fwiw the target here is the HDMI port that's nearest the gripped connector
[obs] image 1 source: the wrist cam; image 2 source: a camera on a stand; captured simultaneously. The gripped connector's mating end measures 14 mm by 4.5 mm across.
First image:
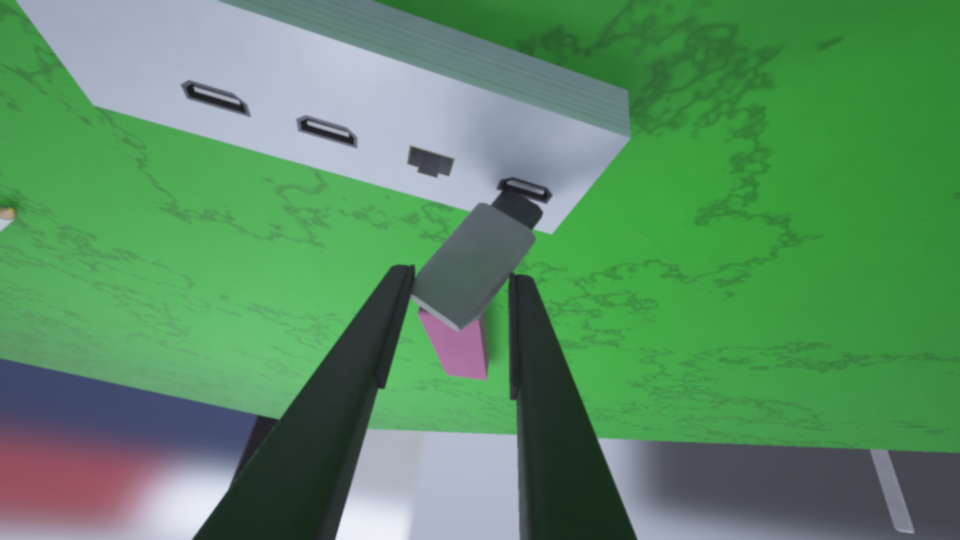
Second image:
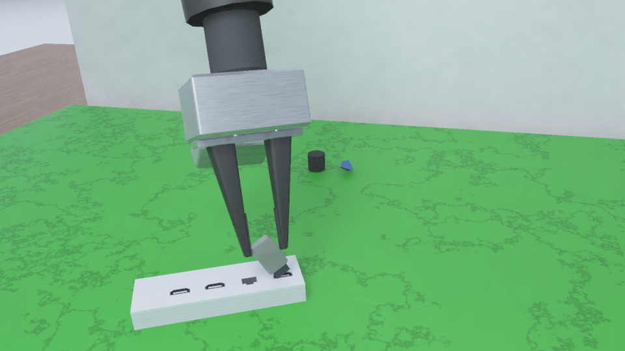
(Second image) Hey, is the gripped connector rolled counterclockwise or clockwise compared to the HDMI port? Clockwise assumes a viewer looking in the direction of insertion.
counterclockwise
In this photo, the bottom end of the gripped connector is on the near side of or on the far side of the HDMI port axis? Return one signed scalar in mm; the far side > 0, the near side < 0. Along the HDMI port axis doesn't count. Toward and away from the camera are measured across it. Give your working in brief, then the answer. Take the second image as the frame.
The second image: leading end at (282, 272), HDMI port at (282, 275)
The first image: leading end at (523, 201), HDMI port at (525, 189)
Let g be the gap along the axis, d the offset away from the second image's camera, and s the offset to the right in the second image
s ≈ 0.2 mm
In the second image it looks 1.9 mm out along the axis: 0.82 g + 0.58 d = 1.9
In the first image it looks 3.4 mm out along the axis: 0.76 g - 0.6 d + 0.27 s = 3.4
Solving: g = 3.3 mm, d = -1.4 mm
Final answer: -1.4
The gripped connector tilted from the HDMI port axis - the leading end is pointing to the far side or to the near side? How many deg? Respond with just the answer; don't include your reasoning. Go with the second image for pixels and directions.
13 degrees to the far side
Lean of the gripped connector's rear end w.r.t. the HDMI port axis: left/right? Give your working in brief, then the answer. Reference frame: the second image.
Leading end at (282, 272)
30 mm back along its center line: (266, 251)
If it were straight, that would be at (280, 243)
The difference has a component of 14.7 px left
At about 1.2 px/mm, that's 14.7 / 1.2 = 12.2 mm
Its rear end leans asin(12.2 / 30) = 24° that way, so its leading end points right
Final answer: left
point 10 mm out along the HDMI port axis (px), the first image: (522, 216)
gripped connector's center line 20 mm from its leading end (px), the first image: (484, 249)
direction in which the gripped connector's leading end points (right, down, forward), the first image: [0.58, -0.73, 0.37]
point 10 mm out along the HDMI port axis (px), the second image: (282, 265)
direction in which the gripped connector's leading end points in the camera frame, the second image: [0.42, 0.69, 0.58]
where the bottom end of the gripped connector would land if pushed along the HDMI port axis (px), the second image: (283, 275)
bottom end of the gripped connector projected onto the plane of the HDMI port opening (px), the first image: (524, 192)
